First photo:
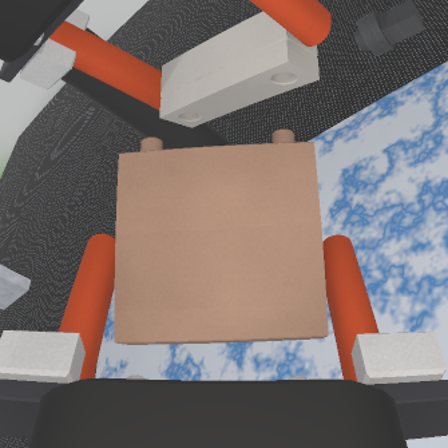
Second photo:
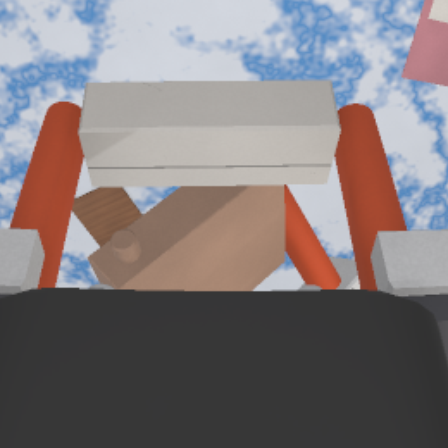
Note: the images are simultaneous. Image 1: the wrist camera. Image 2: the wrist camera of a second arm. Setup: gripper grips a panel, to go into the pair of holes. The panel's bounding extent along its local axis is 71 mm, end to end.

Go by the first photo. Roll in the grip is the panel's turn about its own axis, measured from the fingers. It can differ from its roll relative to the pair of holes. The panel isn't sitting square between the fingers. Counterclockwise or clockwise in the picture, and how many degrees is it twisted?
Counterclockwise, 5°
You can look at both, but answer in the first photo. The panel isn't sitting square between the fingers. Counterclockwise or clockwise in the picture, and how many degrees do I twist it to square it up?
Clockwise, 5°
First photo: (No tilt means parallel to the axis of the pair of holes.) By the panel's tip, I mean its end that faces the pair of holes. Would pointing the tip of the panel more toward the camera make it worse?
No
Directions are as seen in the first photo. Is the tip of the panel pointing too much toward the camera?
No
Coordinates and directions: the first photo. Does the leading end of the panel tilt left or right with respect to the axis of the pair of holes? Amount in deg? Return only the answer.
left, 1 deg
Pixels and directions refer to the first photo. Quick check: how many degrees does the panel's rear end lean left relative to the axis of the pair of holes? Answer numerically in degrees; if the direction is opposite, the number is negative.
-1
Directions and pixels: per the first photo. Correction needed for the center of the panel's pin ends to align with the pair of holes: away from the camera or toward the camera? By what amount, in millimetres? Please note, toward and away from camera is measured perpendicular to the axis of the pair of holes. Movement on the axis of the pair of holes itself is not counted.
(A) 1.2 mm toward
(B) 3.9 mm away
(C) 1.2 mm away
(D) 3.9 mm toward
D
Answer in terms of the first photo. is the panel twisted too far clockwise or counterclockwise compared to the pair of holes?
clockwise
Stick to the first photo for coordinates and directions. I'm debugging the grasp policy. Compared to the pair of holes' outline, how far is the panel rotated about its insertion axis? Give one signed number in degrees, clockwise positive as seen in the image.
41°
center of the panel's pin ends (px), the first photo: [216, 136]
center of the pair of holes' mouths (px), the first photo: [232, 99]
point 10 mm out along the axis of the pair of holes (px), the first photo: [232, 124]
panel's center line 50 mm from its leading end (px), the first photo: [219, 275]
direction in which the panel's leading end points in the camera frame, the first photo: [-0.03, -0.98, 0.20]
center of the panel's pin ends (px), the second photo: [186, 191]
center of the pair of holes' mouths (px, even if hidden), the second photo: [209, 161]
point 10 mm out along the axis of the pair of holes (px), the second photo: [209, 181]
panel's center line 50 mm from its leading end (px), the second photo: [204, 276]
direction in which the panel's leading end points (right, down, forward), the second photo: [-0.06, -0.67, -0.74]
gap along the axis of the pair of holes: 12.8 mm
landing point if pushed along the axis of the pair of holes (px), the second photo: [184, 165]
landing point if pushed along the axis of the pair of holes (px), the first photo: [216, 103]
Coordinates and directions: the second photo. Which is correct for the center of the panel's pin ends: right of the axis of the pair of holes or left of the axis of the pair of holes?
left
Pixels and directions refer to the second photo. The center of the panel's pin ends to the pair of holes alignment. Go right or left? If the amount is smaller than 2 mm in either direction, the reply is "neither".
right
